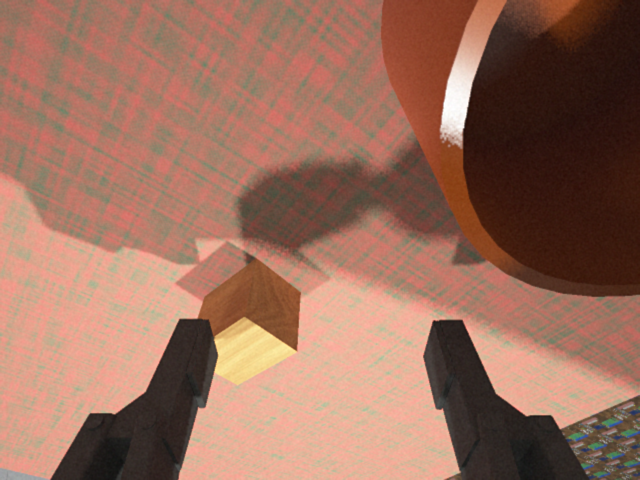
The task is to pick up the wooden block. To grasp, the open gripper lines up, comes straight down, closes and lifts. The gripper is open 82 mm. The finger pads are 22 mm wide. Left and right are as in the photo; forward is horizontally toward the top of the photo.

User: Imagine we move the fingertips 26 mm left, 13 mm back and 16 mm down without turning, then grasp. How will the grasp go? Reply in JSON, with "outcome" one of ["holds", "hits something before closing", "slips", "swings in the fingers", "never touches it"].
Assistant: {"outcome": "holds"}
